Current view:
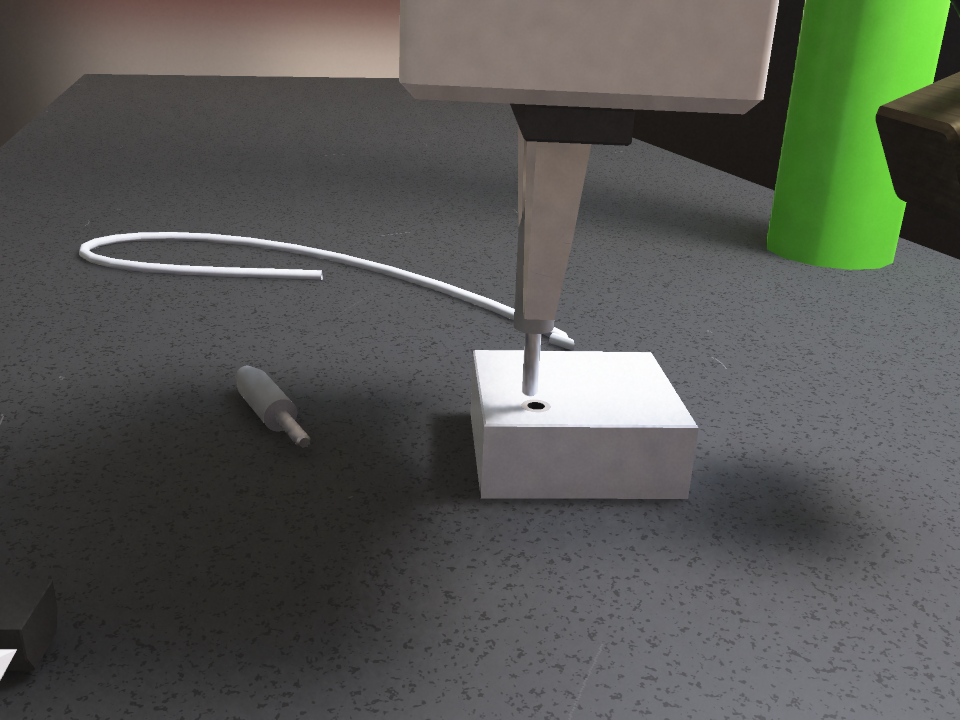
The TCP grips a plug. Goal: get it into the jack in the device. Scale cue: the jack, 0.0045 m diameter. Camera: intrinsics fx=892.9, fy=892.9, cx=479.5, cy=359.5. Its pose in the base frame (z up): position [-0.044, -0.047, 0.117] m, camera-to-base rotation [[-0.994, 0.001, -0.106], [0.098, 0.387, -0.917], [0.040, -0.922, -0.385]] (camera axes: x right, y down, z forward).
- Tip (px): (529, 393)
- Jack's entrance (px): (536, 405)
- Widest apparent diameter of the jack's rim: 18 px
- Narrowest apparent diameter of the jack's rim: 8 px
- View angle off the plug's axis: 65°
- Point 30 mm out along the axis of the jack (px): (544, 292)
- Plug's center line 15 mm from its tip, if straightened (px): (533, 337)
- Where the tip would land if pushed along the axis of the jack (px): (528, 407)
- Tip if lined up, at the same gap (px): (537, 392)
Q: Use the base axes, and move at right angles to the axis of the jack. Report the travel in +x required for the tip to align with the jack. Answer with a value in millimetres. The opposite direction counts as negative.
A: -2.0
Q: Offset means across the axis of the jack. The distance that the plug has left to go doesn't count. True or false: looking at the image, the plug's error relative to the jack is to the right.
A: False
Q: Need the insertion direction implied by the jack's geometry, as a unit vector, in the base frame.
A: [0.00, 0.00, -1.00]
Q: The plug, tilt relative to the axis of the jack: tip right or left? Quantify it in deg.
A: 0°
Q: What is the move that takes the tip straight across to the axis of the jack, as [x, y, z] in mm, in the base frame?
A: [-2.0, -0.8, 0.0]
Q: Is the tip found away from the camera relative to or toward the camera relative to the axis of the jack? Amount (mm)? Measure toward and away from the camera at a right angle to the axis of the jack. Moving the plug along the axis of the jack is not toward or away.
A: Toward, 1.1 mm
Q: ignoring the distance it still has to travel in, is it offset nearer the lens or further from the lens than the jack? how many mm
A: nearer the lens, 1.1 mm
